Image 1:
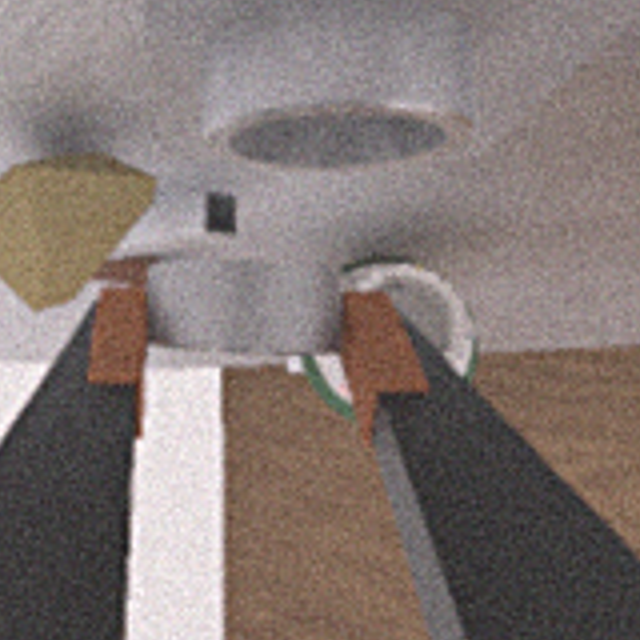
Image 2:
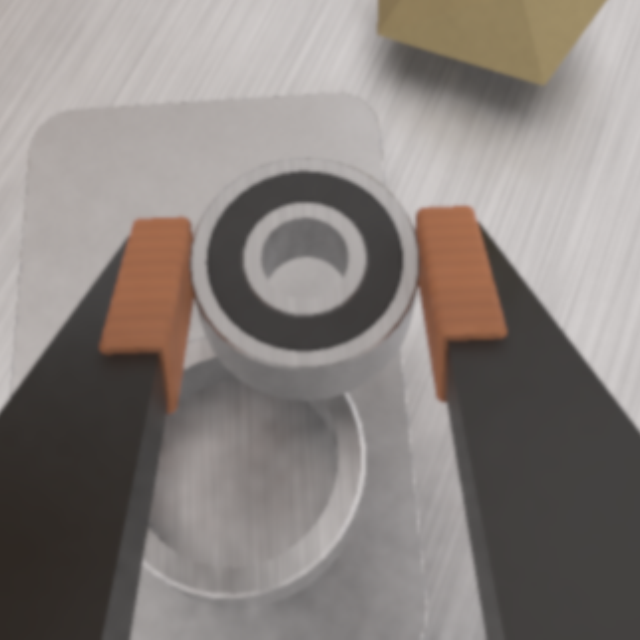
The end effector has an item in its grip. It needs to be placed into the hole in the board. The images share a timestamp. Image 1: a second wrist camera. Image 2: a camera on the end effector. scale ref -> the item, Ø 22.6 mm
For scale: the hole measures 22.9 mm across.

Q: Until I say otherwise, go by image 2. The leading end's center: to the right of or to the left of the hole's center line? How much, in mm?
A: Right, 11.4 mm
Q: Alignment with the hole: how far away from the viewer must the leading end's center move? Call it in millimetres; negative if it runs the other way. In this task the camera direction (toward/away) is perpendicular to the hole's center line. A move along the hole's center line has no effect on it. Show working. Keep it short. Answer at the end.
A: Image 2: leading end at (306, 294), hole at (233, 456)
Image 1: leading end at (244, 270), hole at (334, 143)
Let g be the gap along the axis, d the offset away from image 2's camera, and s the offset to the right in image 2
s ≈ 11.4 mm
In image 2 it looks 11.7 mm out along the axis: 0.24 g + 0.95 d - 0.19 s = 11.7
In image 1 it looks 14.8 mm out along the axis: 0.97 g + 0.25 d + 0.01 s = 14.8
Solving: g = 12.2 mm, d = 11.5 mm
Answer: -11.5
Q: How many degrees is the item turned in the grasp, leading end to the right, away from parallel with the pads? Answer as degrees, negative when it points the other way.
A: -1
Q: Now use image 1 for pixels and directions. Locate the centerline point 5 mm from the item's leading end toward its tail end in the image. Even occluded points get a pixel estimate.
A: (243, 313)
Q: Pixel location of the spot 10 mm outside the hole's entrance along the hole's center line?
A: (336, 234)
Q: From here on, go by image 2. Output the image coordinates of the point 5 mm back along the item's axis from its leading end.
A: (305, 275)
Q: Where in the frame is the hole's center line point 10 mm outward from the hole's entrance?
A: (224, 433)
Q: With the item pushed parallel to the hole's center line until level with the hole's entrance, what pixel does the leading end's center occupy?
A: (310, 332)
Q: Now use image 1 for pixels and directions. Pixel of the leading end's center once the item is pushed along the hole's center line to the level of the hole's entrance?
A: (242, 171)
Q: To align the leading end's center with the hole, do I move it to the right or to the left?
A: Right
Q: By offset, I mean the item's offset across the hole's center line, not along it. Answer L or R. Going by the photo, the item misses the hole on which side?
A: L
